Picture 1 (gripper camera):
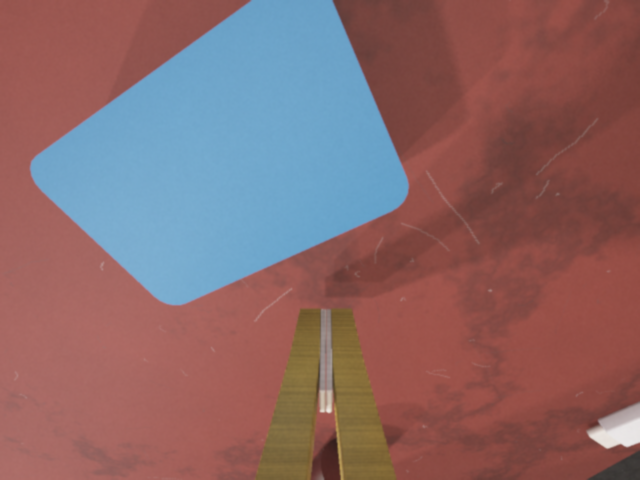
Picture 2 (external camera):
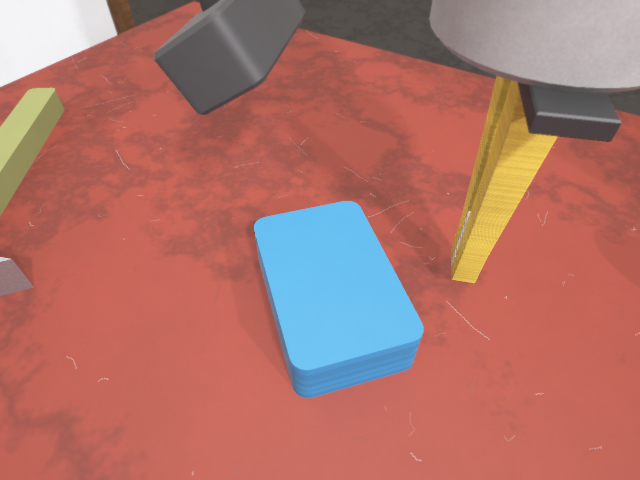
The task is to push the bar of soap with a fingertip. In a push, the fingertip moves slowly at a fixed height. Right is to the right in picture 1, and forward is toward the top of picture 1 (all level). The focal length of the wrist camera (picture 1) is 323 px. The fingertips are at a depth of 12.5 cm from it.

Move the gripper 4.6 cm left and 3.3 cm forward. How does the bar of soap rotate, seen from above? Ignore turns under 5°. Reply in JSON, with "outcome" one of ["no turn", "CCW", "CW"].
{"outcome": "CW"}
